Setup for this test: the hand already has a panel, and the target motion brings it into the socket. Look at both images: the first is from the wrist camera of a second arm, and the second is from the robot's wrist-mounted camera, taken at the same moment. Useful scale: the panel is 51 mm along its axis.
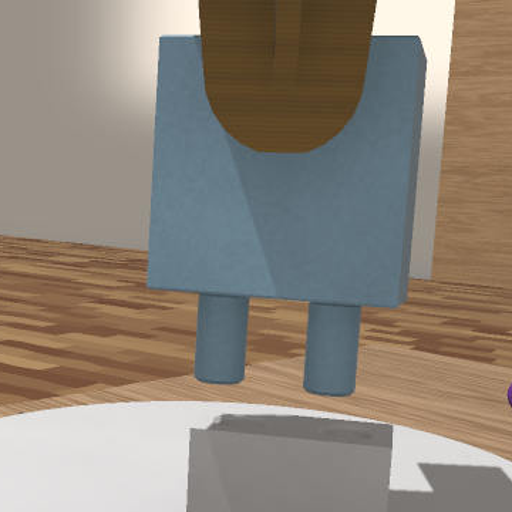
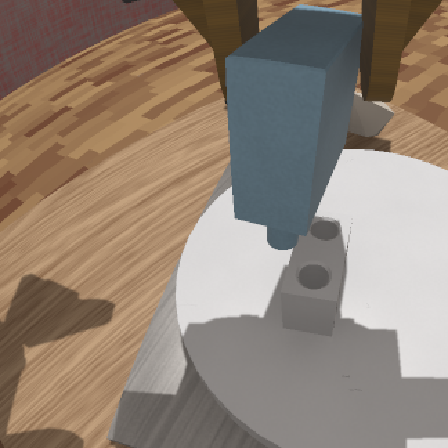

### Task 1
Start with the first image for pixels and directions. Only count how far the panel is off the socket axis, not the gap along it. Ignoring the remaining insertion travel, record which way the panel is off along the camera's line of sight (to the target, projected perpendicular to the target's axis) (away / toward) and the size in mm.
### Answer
Toward, 8 mm
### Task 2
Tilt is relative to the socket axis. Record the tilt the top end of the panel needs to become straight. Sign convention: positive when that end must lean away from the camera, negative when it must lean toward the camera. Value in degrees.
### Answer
-3°
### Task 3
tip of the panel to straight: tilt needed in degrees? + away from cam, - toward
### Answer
+3°
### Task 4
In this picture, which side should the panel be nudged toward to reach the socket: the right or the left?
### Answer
It should be nudged toward the right.
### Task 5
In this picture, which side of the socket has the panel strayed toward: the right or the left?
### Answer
It has strayed toward the left.
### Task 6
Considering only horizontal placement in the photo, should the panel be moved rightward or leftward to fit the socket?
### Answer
It should be moved rightward.
